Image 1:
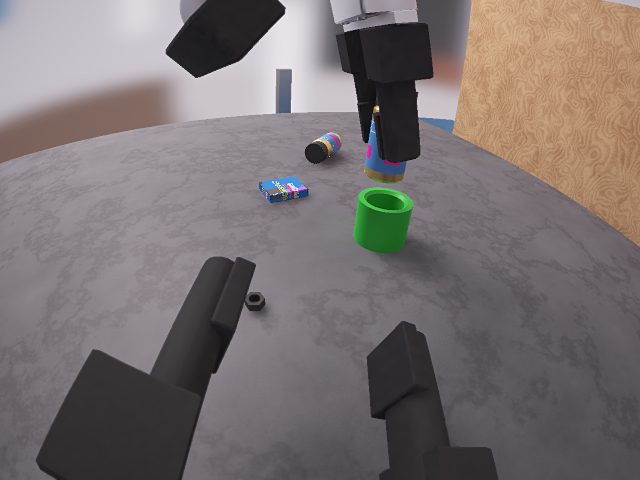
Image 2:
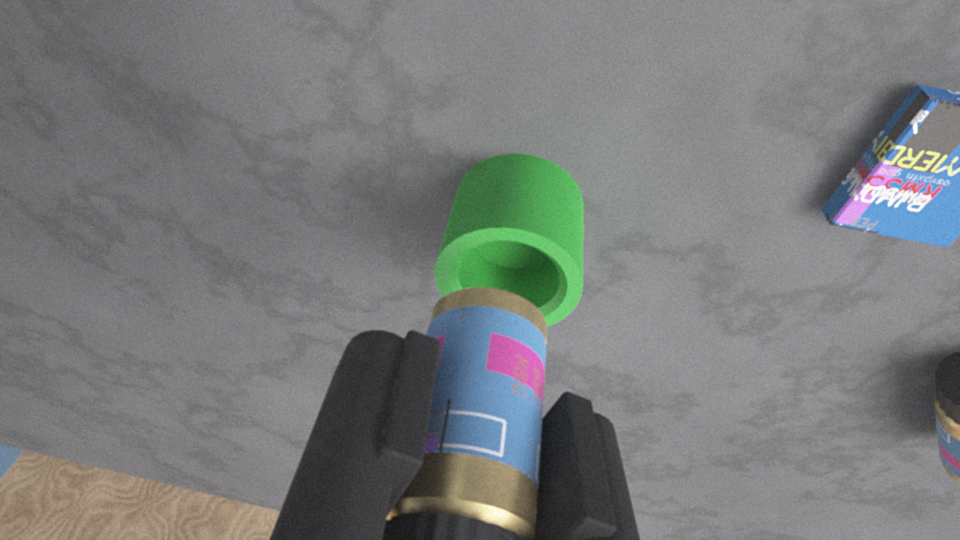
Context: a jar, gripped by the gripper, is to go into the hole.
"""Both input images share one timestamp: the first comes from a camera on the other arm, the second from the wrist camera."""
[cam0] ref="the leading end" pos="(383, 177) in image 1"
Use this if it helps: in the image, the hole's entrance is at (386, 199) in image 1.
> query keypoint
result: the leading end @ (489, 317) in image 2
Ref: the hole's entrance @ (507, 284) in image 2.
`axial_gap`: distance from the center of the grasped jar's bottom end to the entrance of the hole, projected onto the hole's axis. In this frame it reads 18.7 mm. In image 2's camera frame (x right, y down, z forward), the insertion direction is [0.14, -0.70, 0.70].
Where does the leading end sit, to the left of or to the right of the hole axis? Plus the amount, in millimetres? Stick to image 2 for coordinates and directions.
left, 2.9 mm

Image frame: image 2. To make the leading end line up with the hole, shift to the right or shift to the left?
right

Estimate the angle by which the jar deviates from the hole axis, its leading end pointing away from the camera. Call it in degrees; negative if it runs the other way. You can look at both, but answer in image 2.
-3.3

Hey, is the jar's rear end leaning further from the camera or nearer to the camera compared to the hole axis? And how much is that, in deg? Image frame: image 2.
further, 3.3°

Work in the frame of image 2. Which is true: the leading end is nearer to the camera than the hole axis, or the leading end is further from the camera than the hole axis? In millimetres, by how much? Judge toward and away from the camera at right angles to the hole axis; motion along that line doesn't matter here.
nearer, 8.7 mm

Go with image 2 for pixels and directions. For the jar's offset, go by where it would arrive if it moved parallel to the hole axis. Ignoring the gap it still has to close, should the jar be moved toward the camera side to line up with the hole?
No
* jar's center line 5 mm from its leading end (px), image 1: (384, 169)
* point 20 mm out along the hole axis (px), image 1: (390, 172)
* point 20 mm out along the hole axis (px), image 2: (497, 347)
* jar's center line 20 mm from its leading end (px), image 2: (477, 400)
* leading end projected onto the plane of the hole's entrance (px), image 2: (499, 258)
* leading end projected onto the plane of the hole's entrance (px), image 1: (379, 203)
